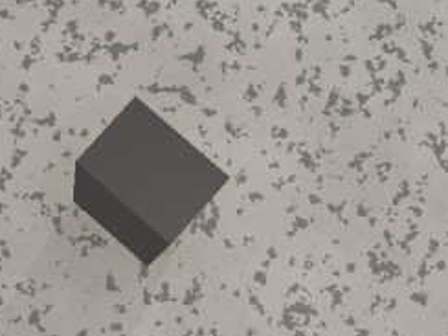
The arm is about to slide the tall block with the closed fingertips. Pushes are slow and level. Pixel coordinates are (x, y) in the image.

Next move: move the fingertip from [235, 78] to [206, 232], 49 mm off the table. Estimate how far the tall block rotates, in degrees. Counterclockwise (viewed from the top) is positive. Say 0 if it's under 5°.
-54
